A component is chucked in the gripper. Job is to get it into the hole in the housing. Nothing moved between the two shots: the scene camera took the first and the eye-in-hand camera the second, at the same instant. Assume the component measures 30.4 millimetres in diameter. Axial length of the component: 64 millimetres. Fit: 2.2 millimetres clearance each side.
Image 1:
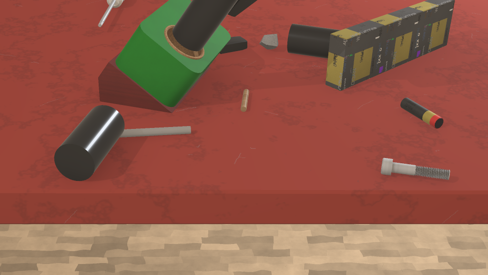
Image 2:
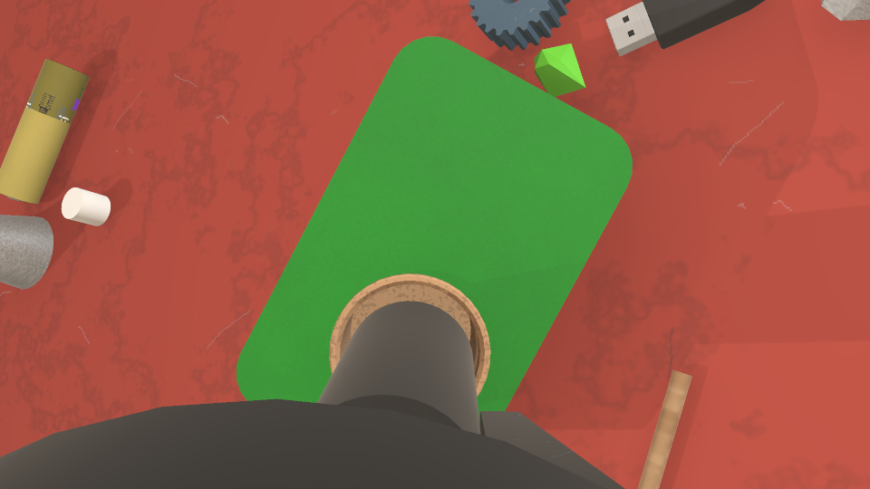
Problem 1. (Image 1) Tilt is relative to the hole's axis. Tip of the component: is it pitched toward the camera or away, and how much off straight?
Away, 5°
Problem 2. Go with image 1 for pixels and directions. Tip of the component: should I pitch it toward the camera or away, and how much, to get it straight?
Toward, 5°
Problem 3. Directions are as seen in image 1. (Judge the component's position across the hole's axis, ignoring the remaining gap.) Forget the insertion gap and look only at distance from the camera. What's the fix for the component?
Move it away from the camera.
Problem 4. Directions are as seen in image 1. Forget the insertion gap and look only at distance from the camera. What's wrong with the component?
Too close to the camera.
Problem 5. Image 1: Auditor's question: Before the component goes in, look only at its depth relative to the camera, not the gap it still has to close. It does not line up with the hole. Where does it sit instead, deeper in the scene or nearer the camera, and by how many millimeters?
Nearer the camera, 0.7 mm
